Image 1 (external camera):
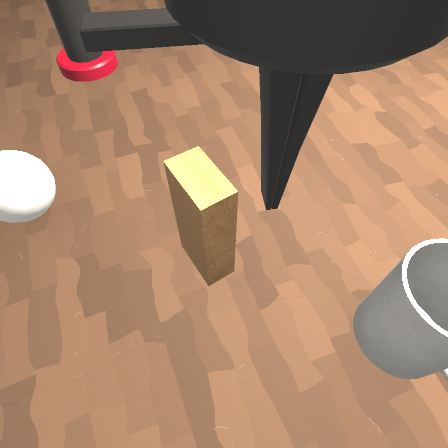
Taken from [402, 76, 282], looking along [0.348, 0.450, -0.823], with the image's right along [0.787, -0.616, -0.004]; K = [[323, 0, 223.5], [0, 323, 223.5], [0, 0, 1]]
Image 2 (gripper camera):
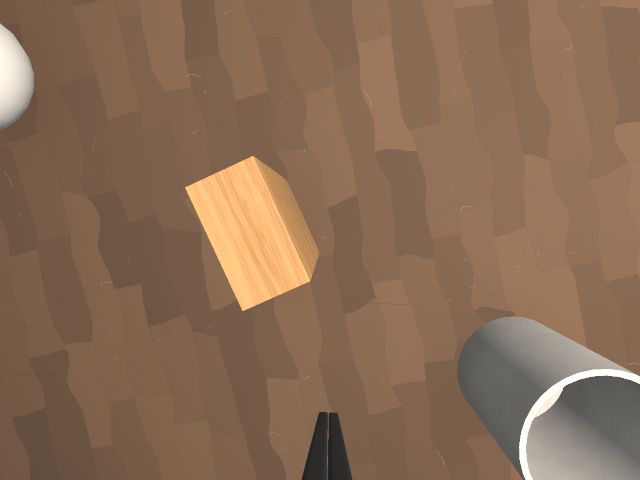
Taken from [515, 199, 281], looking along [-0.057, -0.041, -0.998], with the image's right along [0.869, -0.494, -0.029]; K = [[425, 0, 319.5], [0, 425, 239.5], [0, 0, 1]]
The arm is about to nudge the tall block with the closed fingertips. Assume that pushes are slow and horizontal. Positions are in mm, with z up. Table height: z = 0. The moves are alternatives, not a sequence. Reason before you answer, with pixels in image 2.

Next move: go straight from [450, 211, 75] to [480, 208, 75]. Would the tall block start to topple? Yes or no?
Center of mass: [270, 228]
Path: [203, 259] to [260, 233]
The push is 75 mm up, and the edge of the base is 15 mm past the center of mass.
Tipping takes table friction over about 0.2, and most tables have more.
Answer: Yes

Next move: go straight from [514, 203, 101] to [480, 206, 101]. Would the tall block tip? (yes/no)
Center of mass: [270, 228]
Path: [323, 207] to [251, 239]
The push is 101 mm up, and the edge of the base is 15 mm past the center of mass.
Tipping takes table friction over about 0.1, and most tables have more.
Answer: yes
